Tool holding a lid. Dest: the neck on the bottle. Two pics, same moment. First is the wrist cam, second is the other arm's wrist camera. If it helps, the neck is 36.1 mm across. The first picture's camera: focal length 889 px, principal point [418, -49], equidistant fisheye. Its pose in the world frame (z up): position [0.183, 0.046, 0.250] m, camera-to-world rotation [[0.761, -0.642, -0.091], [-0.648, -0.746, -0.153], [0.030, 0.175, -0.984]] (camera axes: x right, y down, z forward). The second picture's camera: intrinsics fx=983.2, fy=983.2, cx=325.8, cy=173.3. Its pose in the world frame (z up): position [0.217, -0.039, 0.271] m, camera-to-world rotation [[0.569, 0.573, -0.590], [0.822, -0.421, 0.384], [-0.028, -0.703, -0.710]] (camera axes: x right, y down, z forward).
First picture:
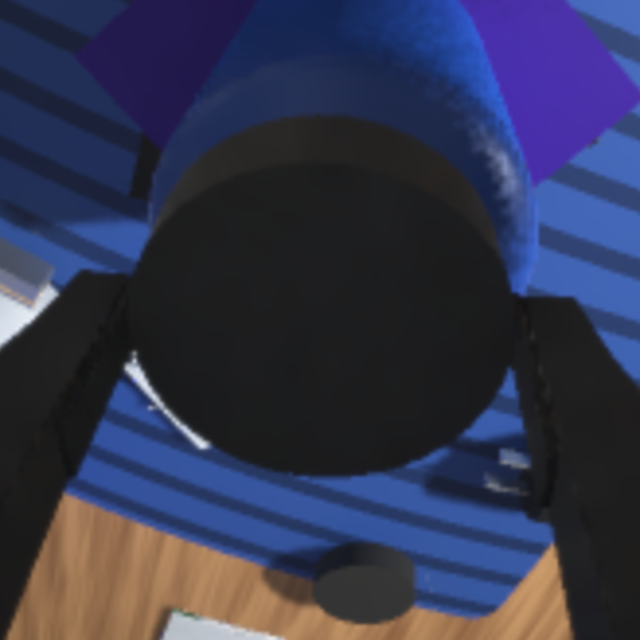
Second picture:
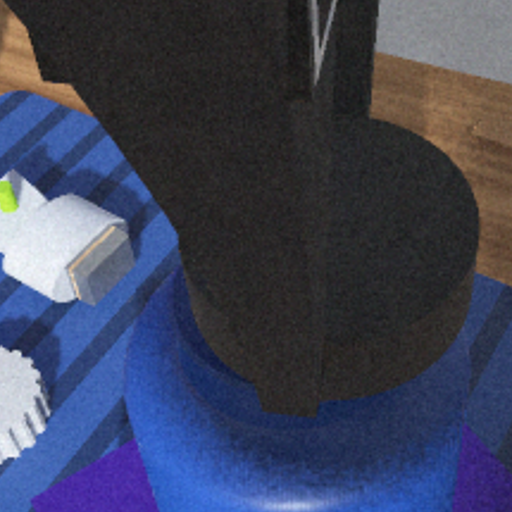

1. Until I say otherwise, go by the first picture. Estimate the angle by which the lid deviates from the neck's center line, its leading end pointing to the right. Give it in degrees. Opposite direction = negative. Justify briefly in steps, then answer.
Leading end at [325, 274]
10 mm back along its center line: [322, 321]
If it were straight, that would be at [319, 321]
The difference has a component of 2.5 px to the right
At about 9.4 px/mm, that's 2.5 / 9.4 = 0.3 mm
Its tail end leans asin(0.3 / 10) = 2° that way, so its leading end points to the left
Answer: -2
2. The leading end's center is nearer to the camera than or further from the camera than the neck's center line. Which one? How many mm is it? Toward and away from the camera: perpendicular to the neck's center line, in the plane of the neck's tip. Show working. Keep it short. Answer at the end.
The first picture: leading end at [325, 274], neck at [335, 308]
The second picture: leading end at [330, 277], neck at [290, 285]
Let g be the gap along the axis, d the offset away from the first picture's camera, and s the offset to the right in the first picture
s ≈ -1.6 mm
In the first picture it looks -3.9 mm out along the axis: 0.55 g + 0.84 d + 0.01 s = -3.9
In the second picture it looks 5.9 mm across the axis (right is positive): -0.95 d - 0.32 s = 5.9
Solving: g = 1.6 mm, d = -5.7 mm
Answer: 5.7 mm nearer
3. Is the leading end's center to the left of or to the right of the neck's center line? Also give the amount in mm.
1.6 mm left
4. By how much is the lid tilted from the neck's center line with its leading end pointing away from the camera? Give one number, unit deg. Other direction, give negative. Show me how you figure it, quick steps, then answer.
If it were straight, the lid would be seen about 31° from end-on
It's seen about 31° from end-on
Its tail end leans 31 - 31 = 0°
Answer: 0
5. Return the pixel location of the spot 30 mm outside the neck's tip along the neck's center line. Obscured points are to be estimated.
[318, 478]
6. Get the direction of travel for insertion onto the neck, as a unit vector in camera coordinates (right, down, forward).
[-0.03, -0.17, 0.98]
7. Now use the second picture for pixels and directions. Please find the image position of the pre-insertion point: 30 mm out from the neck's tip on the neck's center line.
[277, 136]
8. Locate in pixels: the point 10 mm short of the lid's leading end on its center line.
[328, 233]
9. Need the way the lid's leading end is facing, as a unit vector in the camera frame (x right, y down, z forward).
[0.03, 0.68, 0.73]
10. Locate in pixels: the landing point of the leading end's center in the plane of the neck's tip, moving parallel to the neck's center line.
[330, 284]
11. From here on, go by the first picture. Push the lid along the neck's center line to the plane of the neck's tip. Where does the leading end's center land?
[326, 268]
